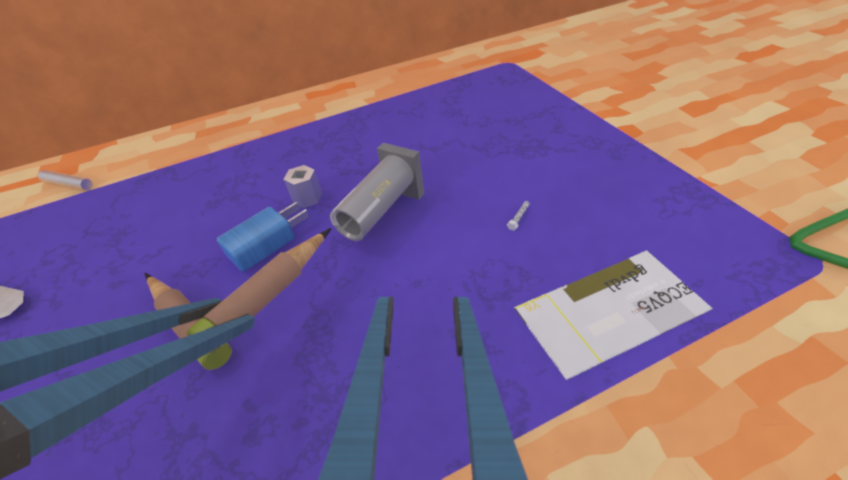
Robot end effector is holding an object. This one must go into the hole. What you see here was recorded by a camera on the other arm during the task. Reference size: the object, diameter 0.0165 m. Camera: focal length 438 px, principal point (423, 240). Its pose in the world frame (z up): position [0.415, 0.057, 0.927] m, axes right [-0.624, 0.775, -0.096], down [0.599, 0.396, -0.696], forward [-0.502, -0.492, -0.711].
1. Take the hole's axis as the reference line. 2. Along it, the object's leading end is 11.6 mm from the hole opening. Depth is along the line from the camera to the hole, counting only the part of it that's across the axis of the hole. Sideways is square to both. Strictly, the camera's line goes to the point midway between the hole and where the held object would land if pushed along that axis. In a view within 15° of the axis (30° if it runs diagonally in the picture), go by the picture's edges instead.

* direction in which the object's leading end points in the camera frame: [0.52, -0.58, 0.63]
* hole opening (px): (346, 225)
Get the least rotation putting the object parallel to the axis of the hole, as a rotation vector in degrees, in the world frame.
[-1, 5, 1]
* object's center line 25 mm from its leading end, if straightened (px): (304, 256)
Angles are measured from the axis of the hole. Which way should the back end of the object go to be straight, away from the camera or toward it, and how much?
Away from the camera, 3 degrees.
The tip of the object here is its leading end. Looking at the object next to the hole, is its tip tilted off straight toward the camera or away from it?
Its tip is tilted off away from the camera.
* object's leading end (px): (330, 228)
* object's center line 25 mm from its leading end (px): (302, 252)
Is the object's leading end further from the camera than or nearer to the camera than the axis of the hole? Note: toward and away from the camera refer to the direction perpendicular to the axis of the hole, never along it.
nearer
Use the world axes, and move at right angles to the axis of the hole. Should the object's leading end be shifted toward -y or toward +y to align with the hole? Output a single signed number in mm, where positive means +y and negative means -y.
2
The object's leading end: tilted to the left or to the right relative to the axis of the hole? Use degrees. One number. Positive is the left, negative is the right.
-4
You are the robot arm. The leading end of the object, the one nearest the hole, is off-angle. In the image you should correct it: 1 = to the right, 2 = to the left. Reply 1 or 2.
2
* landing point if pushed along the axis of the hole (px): (341, 217)
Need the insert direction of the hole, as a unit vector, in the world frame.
[-0.99, -0.16, 0.00]
